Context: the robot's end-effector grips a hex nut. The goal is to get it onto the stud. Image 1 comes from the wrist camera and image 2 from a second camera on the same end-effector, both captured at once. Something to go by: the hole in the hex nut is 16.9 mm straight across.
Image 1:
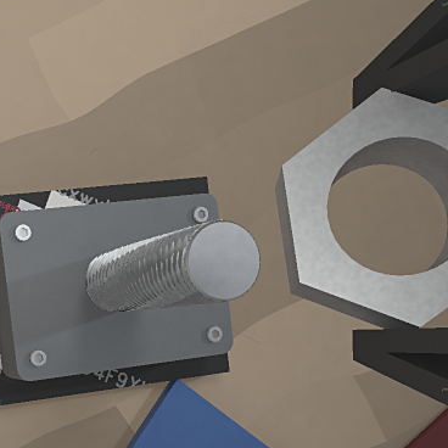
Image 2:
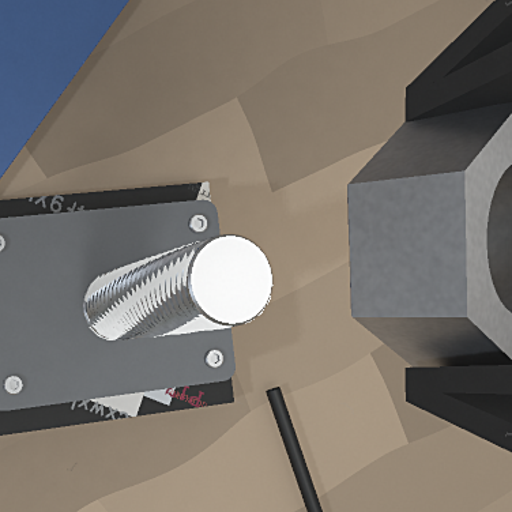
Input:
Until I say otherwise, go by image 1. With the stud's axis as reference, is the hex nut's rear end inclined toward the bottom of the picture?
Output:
No
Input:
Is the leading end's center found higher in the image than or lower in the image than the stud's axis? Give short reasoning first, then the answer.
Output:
Leading end at [380, 226], stud at [224, 260]
Gap along the axis ≈ 47.1 mm
Pushed straight on, it lands at [220, 257]
Its miss has a component of 3.4 px toward the top of the picture
Scale that way ≈ 5.34 px/mm
Offset = 3.4 / 5.34 = 0.6 mm
So: Higher
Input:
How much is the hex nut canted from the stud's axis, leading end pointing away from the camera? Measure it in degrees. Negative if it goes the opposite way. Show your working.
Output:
Leading end at [380, 226]
10 mm back along its center line: [394, 211]
If it were straight, that would be at [431, 215]
The difference has a component of 29.3 px nearer to the camera
At about 6.97 px/mm, that's 29.3 / 6.97 = 4.2 mm
Its rear end leans asin(4.2 / 10) = 25° that way, so its leading end points further from the camera
So: +25
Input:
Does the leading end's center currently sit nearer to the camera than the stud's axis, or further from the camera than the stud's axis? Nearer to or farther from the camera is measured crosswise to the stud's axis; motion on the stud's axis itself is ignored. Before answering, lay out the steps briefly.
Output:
Image 1: leading end at [380, 226], stud at [224, 260]
Image 2: leading end at [408, 245], stud at [231, 279]
Let g be the gap along the axis, d the offset away from image 1's camera, and s the offset downward in image 1
s ≈ -0.6 mm
In image 1 it looks 20.9 mm out along the axis: 0.46 g + 0.89 d = 20.9
In image 2 it looks 21.0 mm out along the axis: 0.43 g - 0.9 d + 0.03 s = 21.0
Solving: g = 47.1 mm, d = -0.9 mm
So: Nearer
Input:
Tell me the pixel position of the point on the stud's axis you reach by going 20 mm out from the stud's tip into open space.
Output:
[280, 249]
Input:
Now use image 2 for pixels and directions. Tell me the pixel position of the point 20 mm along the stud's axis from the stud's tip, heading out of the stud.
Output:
[291, 266]
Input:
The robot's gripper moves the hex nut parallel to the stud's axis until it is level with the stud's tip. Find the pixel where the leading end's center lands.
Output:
[236, 282]
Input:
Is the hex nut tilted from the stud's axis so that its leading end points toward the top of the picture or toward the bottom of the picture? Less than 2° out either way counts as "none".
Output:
Up
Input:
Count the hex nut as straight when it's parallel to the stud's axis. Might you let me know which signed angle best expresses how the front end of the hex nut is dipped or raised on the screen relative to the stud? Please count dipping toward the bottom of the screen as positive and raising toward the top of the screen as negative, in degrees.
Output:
-9°
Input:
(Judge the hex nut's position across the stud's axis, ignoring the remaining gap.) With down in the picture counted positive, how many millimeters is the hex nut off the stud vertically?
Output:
0.7 mm
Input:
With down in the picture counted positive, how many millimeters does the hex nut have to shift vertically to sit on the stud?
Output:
-0.7 mm
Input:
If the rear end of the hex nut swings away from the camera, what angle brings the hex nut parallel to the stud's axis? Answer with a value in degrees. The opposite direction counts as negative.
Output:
-25
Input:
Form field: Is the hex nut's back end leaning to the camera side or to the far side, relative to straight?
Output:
The back end leans 25° to the far side.
